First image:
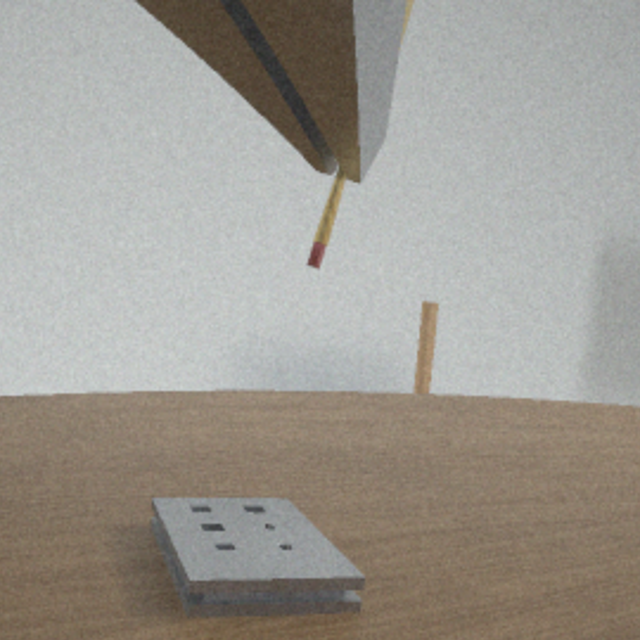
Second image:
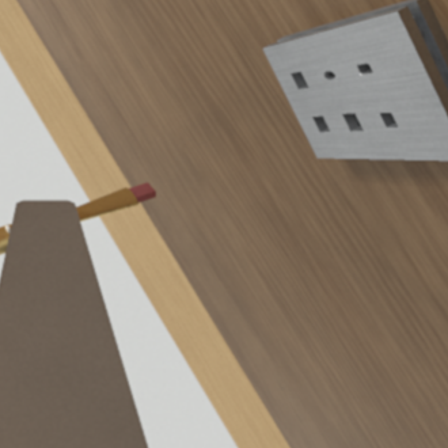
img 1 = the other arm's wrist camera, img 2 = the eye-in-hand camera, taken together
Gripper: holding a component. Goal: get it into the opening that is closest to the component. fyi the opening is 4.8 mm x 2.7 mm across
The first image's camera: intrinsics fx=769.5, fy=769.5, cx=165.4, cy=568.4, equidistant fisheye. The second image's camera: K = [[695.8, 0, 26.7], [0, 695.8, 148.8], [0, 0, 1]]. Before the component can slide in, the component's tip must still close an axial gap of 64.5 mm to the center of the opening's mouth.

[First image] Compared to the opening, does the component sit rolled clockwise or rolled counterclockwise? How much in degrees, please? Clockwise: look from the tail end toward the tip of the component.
Clockwise, 34°
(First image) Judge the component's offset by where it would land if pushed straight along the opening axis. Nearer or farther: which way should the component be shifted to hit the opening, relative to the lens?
Nearer
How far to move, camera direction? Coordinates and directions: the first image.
1.2 mm toward the camera.
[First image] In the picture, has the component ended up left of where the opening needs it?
No
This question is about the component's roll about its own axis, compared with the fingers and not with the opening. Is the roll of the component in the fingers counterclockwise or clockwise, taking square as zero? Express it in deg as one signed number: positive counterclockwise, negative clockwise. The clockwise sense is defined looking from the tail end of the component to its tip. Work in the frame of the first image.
10
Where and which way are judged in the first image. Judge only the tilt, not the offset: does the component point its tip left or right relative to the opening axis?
Left
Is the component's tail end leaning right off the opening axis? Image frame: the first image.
Yes
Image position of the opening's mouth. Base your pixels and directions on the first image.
[286, 546]
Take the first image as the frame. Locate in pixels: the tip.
[313, 267]
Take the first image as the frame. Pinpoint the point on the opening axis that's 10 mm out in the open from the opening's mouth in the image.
[290, 505]
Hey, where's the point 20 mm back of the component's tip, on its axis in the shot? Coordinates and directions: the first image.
[339, 182]
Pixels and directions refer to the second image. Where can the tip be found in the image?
[151, 189]
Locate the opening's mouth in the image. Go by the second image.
[364, 69]
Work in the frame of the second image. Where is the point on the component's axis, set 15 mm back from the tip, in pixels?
[96, 208]
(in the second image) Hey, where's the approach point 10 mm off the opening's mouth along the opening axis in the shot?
[333, 87]
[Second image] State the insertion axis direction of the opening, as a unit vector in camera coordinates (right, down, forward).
[0.86, -0.48, 0.16]
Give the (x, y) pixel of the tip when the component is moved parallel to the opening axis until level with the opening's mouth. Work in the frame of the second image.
[360, 66]
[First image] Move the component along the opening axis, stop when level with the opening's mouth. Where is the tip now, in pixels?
[289, 545]
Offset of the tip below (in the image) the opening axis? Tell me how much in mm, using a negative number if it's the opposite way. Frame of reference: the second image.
-1.3
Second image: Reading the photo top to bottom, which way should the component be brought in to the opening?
Toward the bottom
